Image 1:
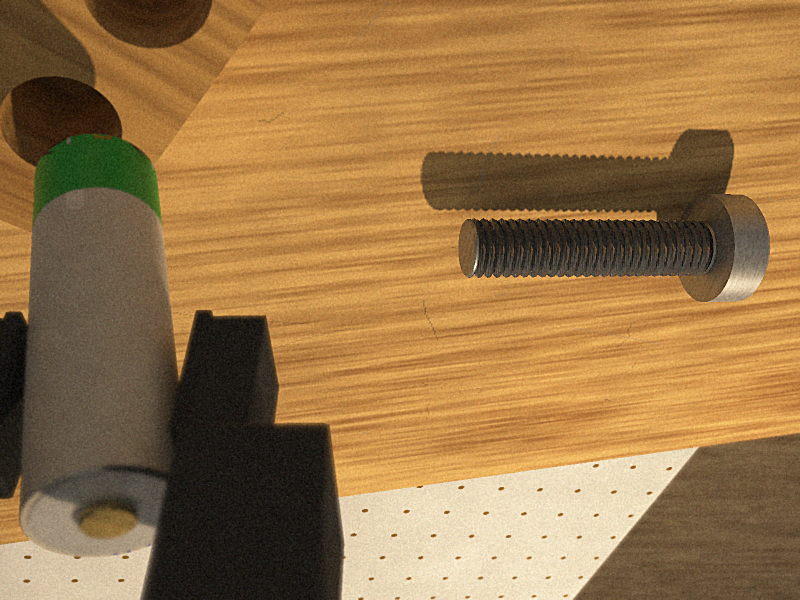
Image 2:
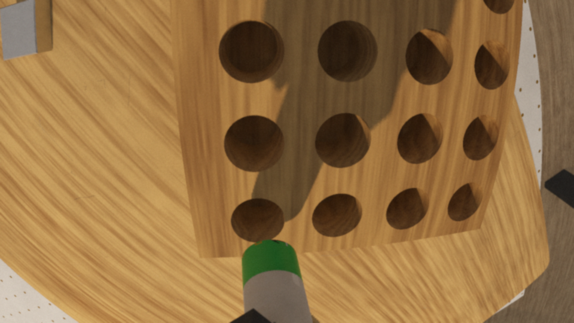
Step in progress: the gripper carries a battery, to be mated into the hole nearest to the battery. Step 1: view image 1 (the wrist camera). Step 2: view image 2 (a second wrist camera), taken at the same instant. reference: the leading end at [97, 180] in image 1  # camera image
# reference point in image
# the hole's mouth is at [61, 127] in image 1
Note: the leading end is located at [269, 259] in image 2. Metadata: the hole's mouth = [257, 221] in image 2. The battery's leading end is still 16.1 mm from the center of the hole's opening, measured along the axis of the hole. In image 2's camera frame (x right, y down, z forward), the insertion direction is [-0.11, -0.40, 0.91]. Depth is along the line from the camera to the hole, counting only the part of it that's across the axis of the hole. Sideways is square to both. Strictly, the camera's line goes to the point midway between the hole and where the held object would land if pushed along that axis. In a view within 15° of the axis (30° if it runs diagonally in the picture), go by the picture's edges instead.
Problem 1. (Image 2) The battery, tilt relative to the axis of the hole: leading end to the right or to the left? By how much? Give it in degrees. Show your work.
Leading end at [269, 259]
20 mm back along its center line: [275, 300]
If it were straight, that would be at [273, 297]
The difference has a component of 1.5 px to the right
At about 3.03 px/mm, that's 1.5 / 3.03 = 0.5 mm
Its tail end leans asin(0.5 / 20) = 1° that way, so its leading end points to the left
=> 1 degree left
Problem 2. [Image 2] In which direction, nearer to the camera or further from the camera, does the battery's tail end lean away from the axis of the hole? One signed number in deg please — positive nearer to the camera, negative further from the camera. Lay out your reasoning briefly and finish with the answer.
If it were straight, the battery would be seen about 41° from end-on
It's seen about 46° from end-on
Its tail end leans 46 - 41 = 5° further from the camera, so its leading end points nearer to the camera
=> -5
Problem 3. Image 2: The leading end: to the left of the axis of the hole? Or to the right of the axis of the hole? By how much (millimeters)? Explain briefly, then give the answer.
Leading end at [269, 259], hole at [257, 221]
Gap along the axis ≈ 16.1 mm
Pushed straight in, it lands at [266, 234]
Its miss has a component of 7.8 px to the right
Scale that way ≈ 2.42 px/mm
Offset = 7.8 / 2.42 = 3.2 mm
=> 3.2 mm right
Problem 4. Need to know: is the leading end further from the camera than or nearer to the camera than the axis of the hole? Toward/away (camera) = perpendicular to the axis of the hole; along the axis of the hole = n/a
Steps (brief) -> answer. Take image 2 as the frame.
Image 2: leading end at [269, 259], hole at [257, 221]
Image 1: leading end at [97, 180], hole at [61, 127]
Let g be the gap along the axis, d the offset away from image 2's camera, and s the offset to the right in image 2
s ≈ 3.2 mm
In image 2 it looks 14.6 mm out along the axis: 0.56 g + 0.83 d - 0.02 s = 14.6
In image 1 it looks 7.4 mm across the axis (right is positive): 0.96 d + 0.27 s = 7.4
Solving: g = 16.1 mm, d = 6.8 mm
=> Further
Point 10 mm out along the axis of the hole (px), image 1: [56, 158]
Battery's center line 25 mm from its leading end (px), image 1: [100, 275]
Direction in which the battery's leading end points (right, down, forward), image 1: [-0.25, -0.70, 0.66]
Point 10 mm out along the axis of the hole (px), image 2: [258, 236]
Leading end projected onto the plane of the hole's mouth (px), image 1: [103, 131]
